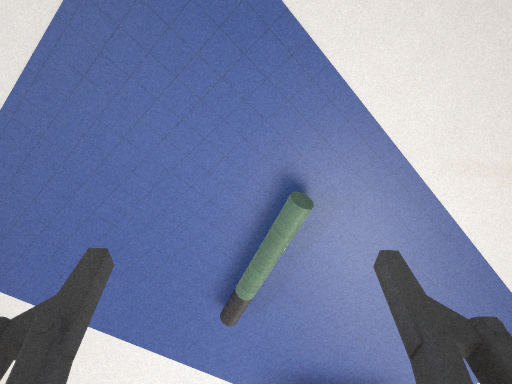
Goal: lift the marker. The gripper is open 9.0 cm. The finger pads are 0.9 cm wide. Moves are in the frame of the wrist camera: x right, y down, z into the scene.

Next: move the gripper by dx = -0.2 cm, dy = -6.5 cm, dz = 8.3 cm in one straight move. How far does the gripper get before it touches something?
About 8.6 cm
